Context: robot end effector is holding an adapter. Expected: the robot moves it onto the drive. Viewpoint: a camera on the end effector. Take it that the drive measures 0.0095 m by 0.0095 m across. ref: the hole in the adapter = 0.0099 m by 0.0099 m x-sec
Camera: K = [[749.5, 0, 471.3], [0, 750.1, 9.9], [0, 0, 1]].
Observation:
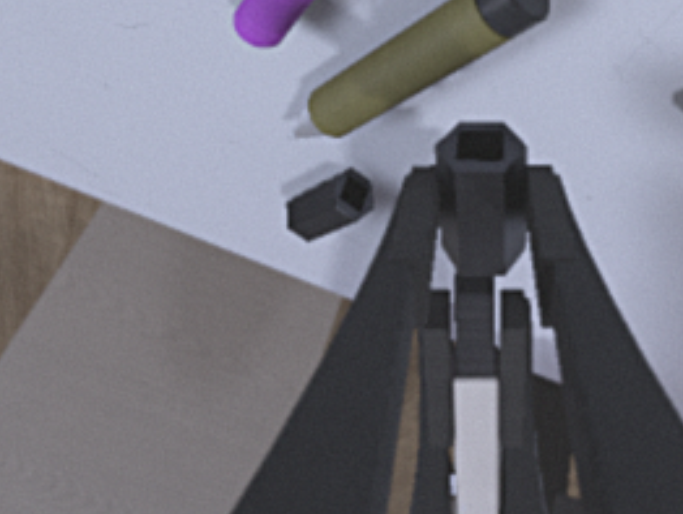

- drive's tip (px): (474, 280)
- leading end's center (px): (484, 248)
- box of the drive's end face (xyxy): [456, 266, 492, 294]
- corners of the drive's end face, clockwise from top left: (457, 266), (491, 266), (492, 294), (456, 294)
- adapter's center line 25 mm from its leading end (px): (481, 159)
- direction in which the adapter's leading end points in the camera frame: [0.03, 0.89, 0.46]
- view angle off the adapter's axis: 44.8°
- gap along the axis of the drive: 9.3 mm
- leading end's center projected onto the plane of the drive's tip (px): (484, 278)
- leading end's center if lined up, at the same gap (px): (474, 250)
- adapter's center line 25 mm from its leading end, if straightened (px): (483, 159)

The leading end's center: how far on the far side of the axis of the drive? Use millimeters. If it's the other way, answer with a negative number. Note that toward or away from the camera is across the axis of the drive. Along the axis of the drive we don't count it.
+0.4

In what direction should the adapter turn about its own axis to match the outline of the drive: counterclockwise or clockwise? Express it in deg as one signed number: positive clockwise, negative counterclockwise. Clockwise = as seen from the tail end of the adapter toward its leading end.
-2.2

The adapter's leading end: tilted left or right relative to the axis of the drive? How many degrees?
right, 1.2°
